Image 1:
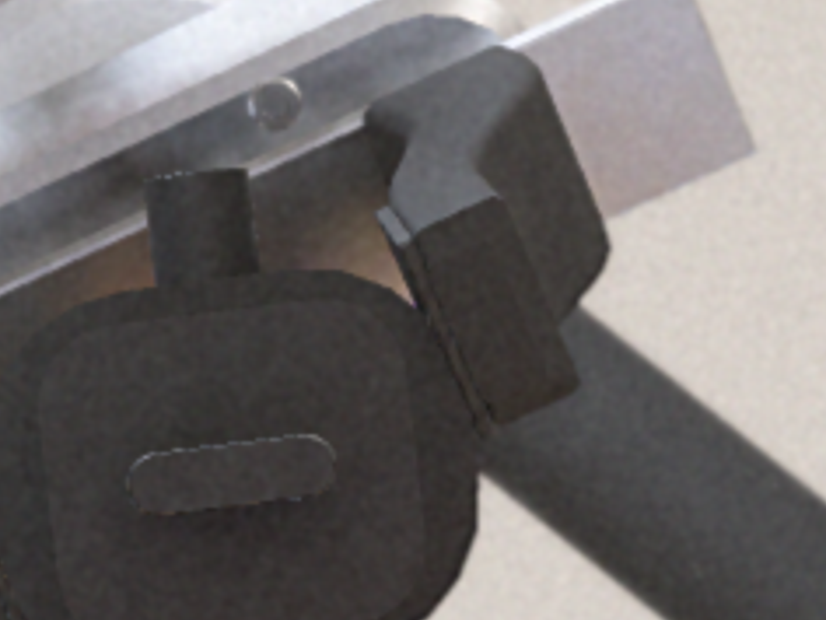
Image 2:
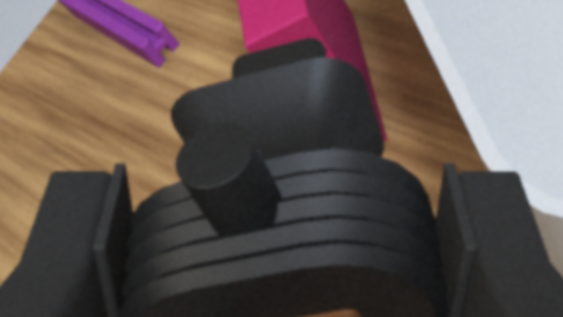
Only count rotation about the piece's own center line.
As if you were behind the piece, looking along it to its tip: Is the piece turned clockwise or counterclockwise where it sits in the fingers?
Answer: counterclockwise
